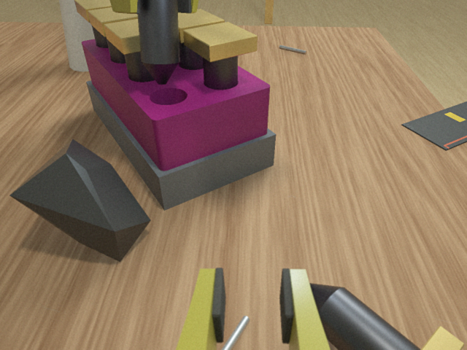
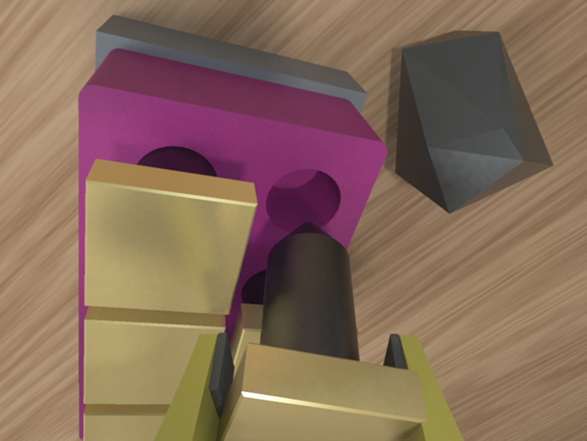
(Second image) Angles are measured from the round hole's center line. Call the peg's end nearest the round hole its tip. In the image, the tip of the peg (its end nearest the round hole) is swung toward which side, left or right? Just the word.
right

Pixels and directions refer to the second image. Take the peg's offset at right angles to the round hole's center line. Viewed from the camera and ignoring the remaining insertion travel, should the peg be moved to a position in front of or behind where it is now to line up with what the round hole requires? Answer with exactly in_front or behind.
in_front

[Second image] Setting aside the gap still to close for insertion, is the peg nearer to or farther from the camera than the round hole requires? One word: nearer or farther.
farther

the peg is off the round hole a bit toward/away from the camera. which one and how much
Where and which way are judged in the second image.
away, 5 mm

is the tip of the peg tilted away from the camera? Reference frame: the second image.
no

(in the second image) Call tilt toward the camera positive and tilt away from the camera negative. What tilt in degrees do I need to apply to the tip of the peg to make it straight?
-4°

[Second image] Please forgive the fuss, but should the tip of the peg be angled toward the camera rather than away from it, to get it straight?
No
